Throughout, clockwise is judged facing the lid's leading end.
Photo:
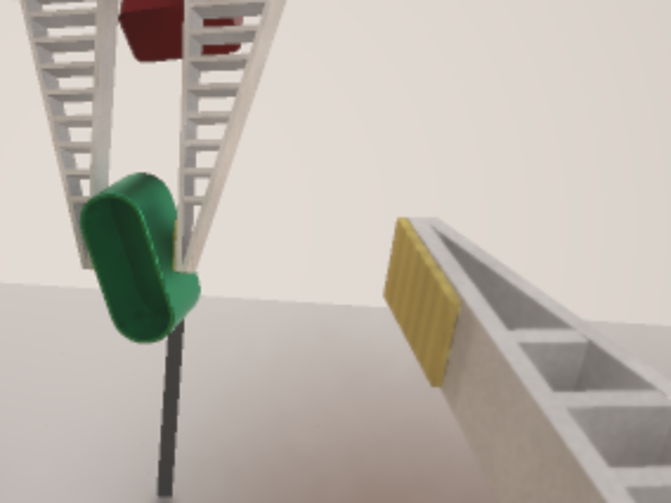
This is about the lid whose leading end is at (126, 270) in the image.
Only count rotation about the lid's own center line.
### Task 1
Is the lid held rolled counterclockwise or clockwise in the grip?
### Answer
counterclockwise
